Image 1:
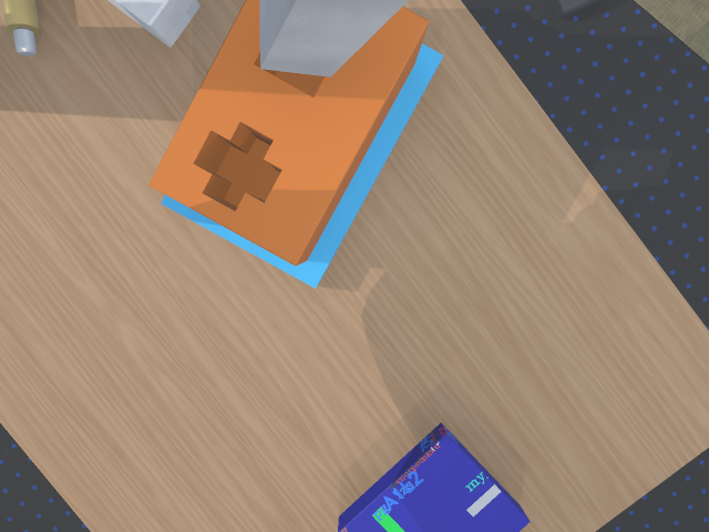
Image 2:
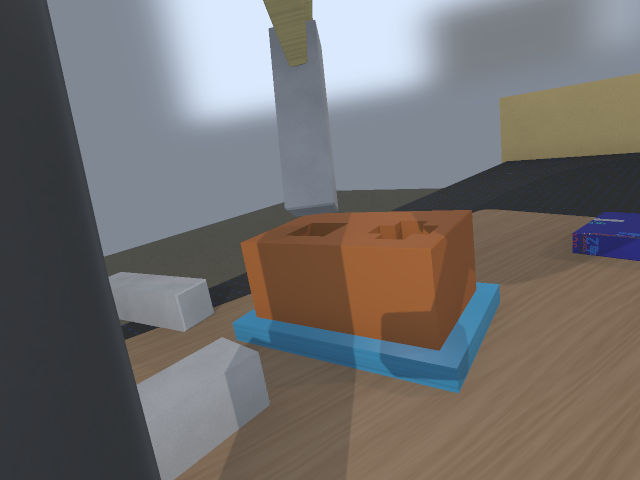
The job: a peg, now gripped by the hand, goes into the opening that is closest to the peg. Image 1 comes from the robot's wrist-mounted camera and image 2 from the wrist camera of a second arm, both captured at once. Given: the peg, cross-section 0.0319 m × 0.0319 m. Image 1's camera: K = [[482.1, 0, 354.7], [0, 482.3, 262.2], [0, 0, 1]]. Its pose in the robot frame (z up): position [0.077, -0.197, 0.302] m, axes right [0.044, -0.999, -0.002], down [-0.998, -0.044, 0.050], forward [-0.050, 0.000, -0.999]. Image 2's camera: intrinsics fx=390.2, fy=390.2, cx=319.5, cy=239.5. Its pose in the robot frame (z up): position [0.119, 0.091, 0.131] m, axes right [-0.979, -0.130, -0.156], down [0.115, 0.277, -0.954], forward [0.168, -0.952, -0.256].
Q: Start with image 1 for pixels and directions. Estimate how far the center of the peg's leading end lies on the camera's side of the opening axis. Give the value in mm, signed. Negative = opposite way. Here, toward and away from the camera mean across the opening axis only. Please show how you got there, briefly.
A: Image 1: tip at (295, 37), opening at (299, 50)
Image 2: tip at (313, 211), opening at (317, 229)
Let g be the gap along the axis, d the offset away from image 1's camera, and s the offset to the right in image 1
s ≈ -0.1 mm
In image 1 it looks 5.7 mm out along the axis: 0.37 g + 0.93 d = 5.7
In image 2 it looks 12.5 mm out along the axis: 0.97 g - 0.04 d + 0.23 s = 12.5
Solving: g = 13.0 mm, d = 1.0 mm
Answer: -1.0
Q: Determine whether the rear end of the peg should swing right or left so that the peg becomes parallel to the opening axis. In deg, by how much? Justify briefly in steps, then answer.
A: Tip at (295, 37)
30 mm back along its center line: (313, 8)
If it were straight, that would be at (285, 4)
The difference has a component of 25.7 px right
At about 2.6 px/mm, that's 25.7 / 2.6 = 9.9 mm
Its rear end leans asin(9.9 / 30) = 19° that way, so its tip points left
Answer: left, 19°
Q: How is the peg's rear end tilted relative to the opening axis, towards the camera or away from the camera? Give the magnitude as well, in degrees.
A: towards, 7°
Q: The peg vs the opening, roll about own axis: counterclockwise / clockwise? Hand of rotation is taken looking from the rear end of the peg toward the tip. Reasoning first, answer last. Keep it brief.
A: Across its tip, its midline runs from (262, 32) to (327, 41)
Matched to the opening, that would run from (266, 15) to (323, 57)
So it's rolled about 29° counterclockwise
Answer: counterclockwise
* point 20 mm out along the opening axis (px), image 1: (294, 32)
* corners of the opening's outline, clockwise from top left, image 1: (286, 2), (346, 36), (313, 97), (253, 64)
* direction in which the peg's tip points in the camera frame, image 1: [-0.35, -0.07, 0.94]
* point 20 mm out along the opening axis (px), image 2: (312, 200)
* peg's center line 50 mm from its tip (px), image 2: (306, 139)
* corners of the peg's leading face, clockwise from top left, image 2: (287, 210), (332, 204), (336, 211), (296, 216)
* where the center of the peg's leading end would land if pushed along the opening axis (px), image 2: (316, 229)
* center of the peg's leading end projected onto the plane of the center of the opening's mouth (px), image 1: (299, 48)
